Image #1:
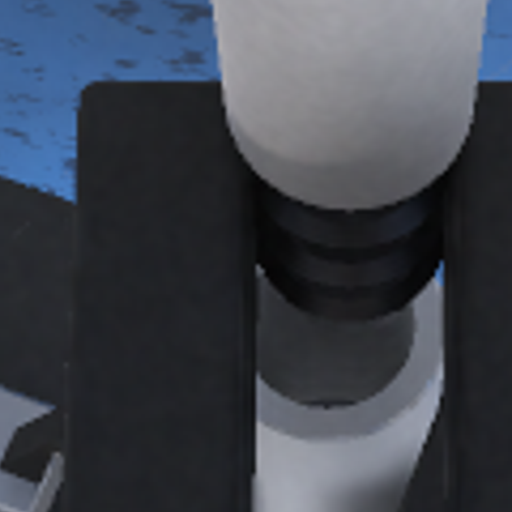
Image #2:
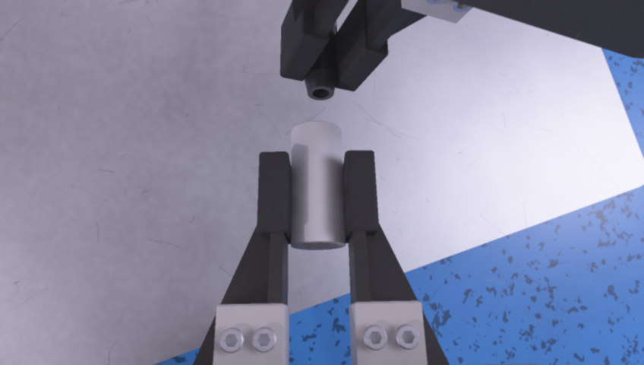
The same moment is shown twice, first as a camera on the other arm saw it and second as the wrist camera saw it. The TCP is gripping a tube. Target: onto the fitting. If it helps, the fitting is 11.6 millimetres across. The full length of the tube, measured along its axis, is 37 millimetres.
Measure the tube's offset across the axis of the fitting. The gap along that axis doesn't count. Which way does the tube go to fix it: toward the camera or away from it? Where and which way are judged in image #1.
Toward the camera, 1 mm.
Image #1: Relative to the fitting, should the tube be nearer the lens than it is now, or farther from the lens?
Nearer
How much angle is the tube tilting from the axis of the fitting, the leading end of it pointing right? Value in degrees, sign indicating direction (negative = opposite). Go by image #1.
0
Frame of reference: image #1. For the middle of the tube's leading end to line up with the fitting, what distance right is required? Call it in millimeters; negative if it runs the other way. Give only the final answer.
1
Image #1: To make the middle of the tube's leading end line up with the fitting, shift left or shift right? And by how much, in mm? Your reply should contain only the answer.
Right, 1 mm
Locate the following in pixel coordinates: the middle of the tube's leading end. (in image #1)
(328, 324)
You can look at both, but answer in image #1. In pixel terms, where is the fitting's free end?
(349, 264)
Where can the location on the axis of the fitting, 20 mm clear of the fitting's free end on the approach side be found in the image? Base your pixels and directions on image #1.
(349, 362)
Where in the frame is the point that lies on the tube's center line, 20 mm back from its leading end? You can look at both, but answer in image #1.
(330, 407)
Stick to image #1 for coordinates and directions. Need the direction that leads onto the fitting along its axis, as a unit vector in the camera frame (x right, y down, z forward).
[0.00, -0.35, -0.94]
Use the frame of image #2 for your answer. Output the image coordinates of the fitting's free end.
(320, 93)
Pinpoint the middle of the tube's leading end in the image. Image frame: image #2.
(316, 132)
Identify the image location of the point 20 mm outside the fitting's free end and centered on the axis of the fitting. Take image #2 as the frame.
(321, 147)
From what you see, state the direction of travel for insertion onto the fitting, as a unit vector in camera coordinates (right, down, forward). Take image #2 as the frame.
[-0.02, -0.95, 0.32]
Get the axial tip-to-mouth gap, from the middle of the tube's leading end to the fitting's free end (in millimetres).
14 mm
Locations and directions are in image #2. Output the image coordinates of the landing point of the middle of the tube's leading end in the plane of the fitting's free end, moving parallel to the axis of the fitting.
(315, 94)
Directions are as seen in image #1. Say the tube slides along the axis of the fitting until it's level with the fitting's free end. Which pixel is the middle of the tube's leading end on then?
(325, 251)
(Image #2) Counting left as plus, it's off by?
2 mm
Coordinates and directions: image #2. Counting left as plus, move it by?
-2 mm
